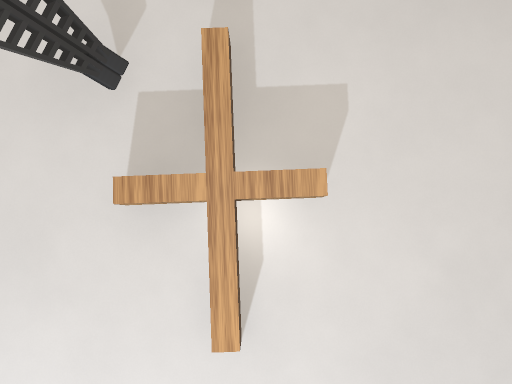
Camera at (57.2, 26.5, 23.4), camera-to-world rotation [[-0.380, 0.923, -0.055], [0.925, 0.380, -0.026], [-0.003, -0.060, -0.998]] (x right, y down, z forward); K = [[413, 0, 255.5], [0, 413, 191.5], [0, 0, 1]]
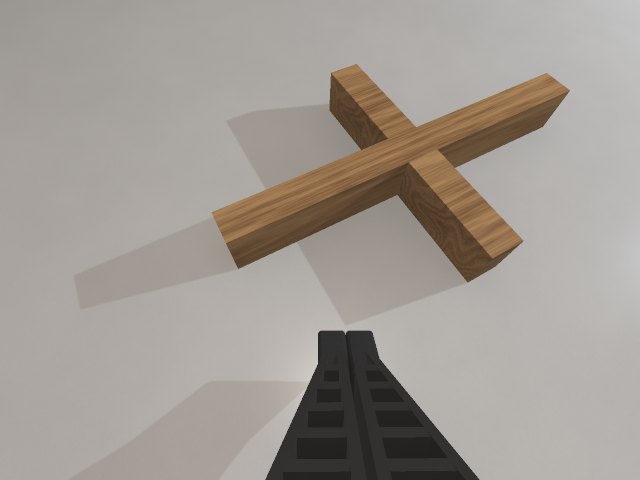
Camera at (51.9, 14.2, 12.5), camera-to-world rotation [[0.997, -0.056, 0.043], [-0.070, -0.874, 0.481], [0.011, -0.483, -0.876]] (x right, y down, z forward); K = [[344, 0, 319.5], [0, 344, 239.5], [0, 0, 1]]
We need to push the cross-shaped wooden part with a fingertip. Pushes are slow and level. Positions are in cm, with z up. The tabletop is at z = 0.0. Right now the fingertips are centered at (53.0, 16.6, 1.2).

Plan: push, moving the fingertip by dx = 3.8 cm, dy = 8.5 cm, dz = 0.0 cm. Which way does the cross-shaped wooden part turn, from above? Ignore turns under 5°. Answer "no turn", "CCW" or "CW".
no turn

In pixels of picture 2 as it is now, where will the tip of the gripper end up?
(409, 144)

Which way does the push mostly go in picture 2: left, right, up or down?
up

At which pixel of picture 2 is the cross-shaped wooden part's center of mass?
(406, 162)
